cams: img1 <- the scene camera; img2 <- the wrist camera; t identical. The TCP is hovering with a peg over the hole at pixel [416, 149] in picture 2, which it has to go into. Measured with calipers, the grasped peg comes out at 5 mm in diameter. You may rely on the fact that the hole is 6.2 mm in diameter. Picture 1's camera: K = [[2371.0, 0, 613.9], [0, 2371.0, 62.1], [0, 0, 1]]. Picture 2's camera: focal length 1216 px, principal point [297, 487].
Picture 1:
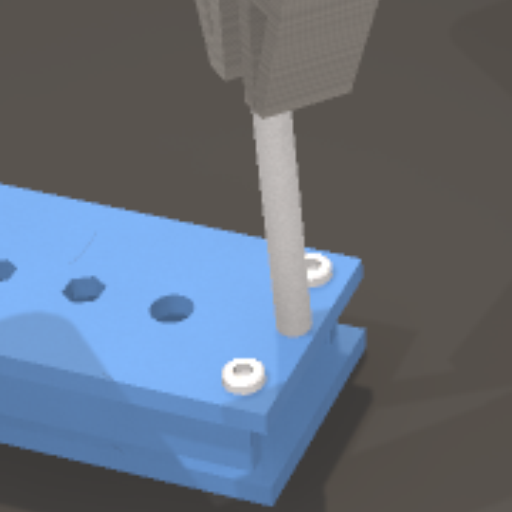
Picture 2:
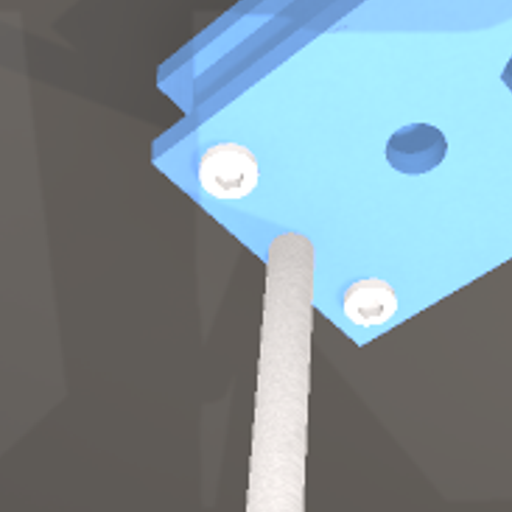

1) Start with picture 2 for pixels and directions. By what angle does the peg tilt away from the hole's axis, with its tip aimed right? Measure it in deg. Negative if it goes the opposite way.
+4
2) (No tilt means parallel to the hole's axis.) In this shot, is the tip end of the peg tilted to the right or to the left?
It's tilted to the right.
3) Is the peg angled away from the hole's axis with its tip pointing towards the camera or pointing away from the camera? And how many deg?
Away, 4 degrees
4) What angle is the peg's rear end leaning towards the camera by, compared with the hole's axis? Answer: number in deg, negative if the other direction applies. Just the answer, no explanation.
+4
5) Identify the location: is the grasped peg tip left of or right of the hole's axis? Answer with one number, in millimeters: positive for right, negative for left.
-14
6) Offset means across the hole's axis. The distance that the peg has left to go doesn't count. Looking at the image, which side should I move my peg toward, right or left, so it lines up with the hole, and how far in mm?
Right, 14 mm
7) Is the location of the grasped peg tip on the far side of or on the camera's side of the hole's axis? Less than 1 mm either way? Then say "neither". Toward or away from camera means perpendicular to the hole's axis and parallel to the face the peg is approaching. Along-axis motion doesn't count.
Far side
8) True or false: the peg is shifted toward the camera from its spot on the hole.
False
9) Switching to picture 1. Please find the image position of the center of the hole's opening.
[171, 308]
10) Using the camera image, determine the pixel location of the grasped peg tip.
[294, 324]
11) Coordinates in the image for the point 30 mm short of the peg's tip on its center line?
[277, 163]
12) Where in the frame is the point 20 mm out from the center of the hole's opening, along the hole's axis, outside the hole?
[159, 195]
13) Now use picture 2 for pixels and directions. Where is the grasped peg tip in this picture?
[291, 251]
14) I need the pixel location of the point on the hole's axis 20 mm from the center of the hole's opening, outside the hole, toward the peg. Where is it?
[436, 285]
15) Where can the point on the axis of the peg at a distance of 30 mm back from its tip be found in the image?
[278, 453]
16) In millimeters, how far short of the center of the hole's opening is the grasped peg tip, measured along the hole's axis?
0 mm
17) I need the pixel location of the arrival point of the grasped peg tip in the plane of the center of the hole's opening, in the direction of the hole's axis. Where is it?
[291, 249]
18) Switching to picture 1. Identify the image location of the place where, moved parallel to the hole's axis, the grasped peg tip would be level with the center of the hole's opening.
[294, 326]
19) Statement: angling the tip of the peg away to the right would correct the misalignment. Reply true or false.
false
